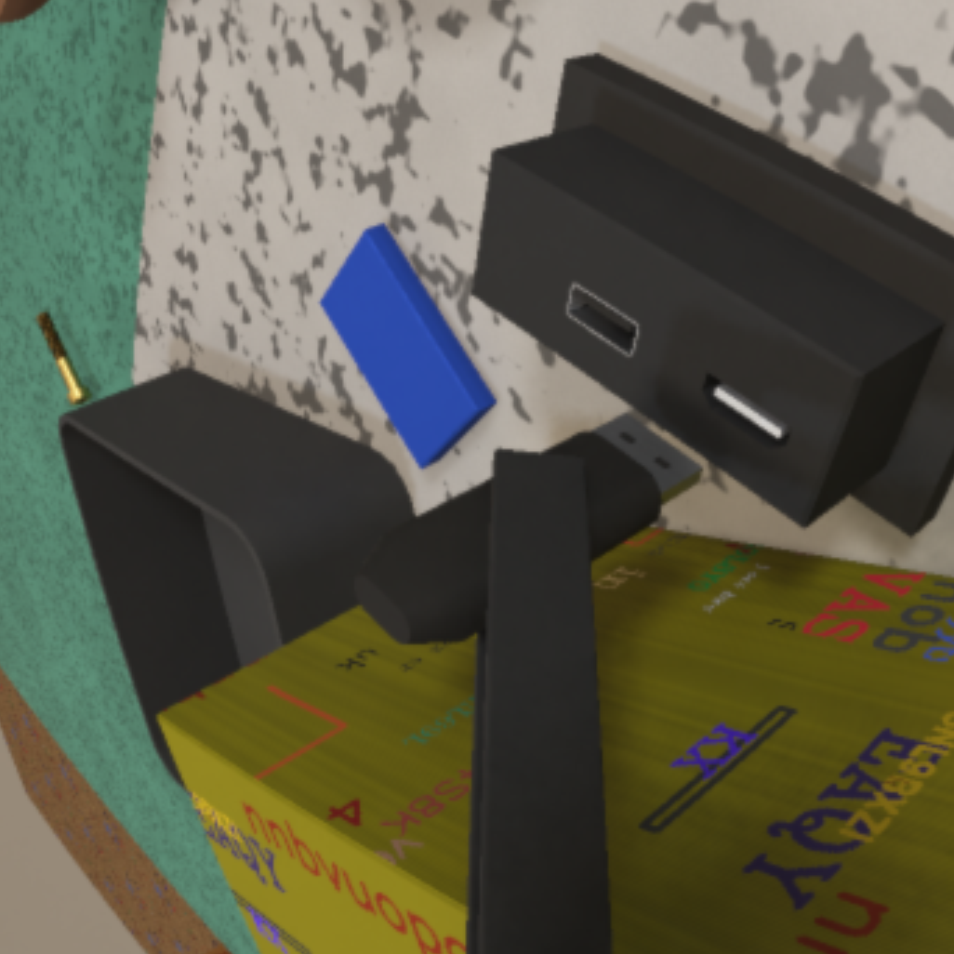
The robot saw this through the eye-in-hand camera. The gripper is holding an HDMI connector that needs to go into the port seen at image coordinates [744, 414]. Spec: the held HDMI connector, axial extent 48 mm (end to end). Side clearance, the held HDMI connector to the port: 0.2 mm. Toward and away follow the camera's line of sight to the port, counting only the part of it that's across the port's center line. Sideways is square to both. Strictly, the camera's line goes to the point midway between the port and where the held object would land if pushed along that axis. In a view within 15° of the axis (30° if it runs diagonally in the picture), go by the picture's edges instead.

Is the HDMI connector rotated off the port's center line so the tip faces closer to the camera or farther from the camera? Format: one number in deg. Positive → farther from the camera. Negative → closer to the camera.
0
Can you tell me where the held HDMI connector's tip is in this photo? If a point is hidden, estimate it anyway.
(661, 451)
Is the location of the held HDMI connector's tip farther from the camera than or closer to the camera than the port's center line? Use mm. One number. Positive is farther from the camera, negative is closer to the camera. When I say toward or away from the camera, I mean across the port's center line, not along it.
10.7
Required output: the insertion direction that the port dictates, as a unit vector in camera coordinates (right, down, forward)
[0.70, -0.35, 0.62]
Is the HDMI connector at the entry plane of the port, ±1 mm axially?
No
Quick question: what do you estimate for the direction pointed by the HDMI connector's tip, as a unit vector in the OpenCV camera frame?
[0.70, -0.35, 0.62]
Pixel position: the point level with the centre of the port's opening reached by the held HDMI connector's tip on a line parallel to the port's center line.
(690, 435)
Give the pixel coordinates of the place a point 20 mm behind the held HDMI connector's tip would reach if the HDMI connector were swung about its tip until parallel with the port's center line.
(558, 510)
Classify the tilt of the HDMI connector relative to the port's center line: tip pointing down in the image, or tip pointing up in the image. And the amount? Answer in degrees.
0°
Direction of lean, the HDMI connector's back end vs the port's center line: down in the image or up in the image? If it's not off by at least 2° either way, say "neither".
neither
